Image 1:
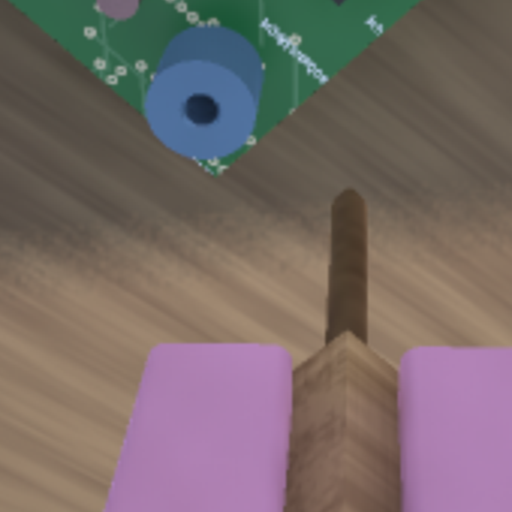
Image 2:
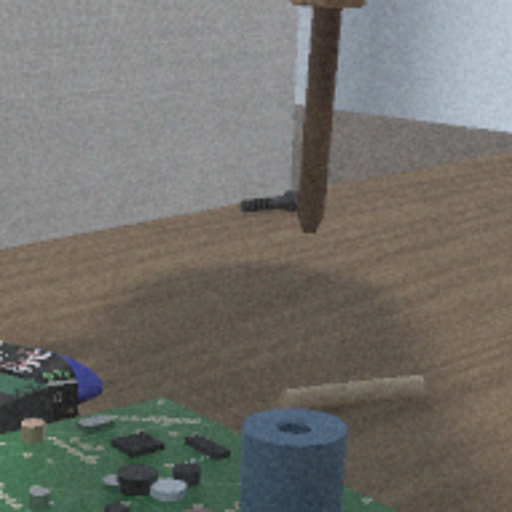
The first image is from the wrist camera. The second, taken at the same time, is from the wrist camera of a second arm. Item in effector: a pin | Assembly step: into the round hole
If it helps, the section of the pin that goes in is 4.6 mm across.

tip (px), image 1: (349, 195)
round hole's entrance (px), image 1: (200, 111)
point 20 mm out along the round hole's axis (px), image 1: (181, 176)
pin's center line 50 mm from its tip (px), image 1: (343, 486)
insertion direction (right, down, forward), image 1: [-0.03, -0.53, 0.85]
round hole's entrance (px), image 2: (294, 426)
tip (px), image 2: (309, 232)
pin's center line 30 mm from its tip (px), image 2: (325, 35)
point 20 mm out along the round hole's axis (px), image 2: (301, 303)
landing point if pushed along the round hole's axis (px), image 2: (300, 379)
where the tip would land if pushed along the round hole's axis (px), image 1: (351, 110)
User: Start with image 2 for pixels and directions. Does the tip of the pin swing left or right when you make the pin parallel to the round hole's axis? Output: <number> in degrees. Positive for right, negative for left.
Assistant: 1
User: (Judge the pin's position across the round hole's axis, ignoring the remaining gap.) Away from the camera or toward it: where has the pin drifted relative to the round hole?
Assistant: Away from it
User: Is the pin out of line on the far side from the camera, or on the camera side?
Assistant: On the far side from the camera, 23.1 mm.
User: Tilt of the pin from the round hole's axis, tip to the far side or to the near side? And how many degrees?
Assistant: 0 degrees
